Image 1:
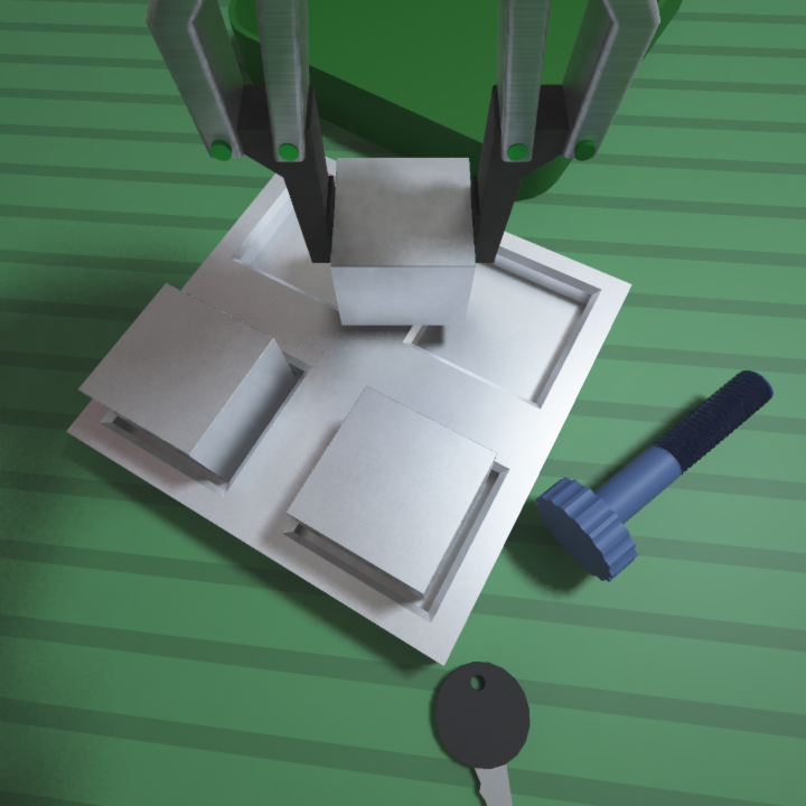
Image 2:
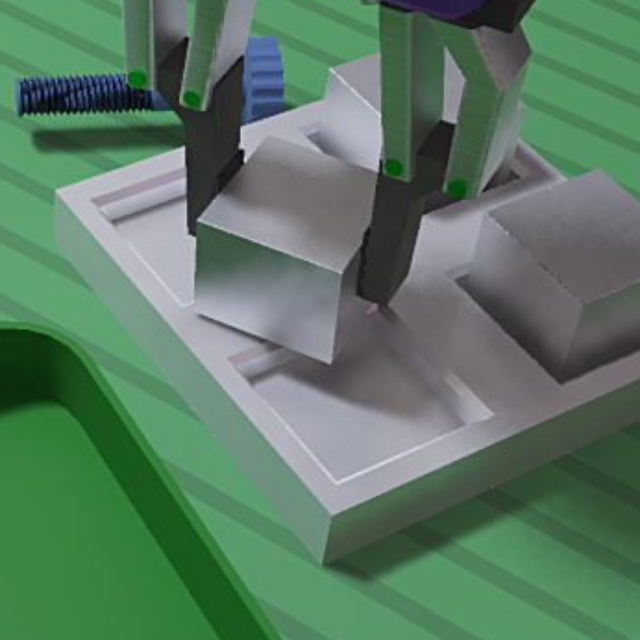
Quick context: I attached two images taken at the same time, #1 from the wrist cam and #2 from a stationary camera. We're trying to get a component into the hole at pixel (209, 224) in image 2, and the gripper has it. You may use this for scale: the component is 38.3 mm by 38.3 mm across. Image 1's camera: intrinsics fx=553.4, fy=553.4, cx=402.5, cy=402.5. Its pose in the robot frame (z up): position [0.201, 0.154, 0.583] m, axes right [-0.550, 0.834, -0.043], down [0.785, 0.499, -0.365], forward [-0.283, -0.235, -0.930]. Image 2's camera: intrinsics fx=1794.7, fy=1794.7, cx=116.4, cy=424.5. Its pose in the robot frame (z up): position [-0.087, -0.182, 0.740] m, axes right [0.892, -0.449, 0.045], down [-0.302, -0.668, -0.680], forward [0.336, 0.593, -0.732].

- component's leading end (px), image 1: x=403, y=274
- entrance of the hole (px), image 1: x=503, y=315
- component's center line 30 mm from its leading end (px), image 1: x=403, y=209
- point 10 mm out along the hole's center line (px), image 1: x=507, y=298
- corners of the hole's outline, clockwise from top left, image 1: x=473, y=240, x=593, y=291, x=537, y=401, x=410, y=340
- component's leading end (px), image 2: x=294, y=292
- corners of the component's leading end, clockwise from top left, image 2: x=261, y=225, x=394, y=273, x=331, y=364, x=193, y=311
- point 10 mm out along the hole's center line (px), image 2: x=213, y=195
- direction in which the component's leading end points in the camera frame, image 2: [0.00, 0.68, 0.73]
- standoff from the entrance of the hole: 2.7 mm
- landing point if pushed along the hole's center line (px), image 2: x=293, y=300
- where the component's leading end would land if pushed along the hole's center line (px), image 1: x=403, y=279
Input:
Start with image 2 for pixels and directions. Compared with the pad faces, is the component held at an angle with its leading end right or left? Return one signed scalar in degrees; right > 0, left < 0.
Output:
0.0
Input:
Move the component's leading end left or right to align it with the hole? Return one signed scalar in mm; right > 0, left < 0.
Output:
-24.2
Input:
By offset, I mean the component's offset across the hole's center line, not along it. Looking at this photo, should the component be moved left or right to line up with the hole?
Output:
It should be moved left.
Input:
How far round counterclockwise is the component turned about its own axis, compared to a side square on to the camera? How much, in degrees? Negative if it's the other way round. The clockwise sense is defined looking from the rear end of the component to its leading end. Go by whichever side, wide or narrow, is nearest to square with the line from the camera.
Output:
-22.3
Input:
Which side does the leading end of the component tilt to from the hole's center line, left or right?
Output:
right
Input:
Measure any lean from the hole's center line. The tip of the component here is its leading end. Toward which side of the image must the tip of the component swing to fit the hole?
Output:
Left
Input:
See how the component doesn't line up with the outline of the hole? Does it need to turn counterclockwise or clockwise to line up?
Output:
clockwise
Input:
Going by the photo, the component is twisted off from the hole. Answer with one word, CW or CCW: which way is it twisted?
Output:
CCW
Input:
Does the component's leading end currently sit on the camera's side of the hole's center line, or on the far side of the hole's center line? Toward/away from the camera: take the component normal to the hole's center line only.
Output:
camera's side
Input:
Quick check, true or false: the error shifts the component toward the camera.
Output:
True
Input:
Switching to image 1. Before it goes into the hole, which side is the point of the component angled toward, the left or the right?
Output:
It's angled toward the left.
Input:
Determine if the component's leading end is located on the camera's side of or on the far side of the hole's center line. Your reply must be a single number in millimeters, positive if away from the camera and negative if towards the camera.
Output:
11.4
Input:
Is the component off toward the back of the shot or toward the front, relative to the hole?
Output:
Toward the back
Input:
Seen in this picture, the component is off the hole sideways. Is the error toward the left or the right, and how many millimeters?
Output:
Toward the left, 33.2 mm
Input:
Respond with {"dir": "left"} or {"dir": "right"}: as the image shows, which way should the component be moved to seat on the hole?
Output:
{"dir": "right"}
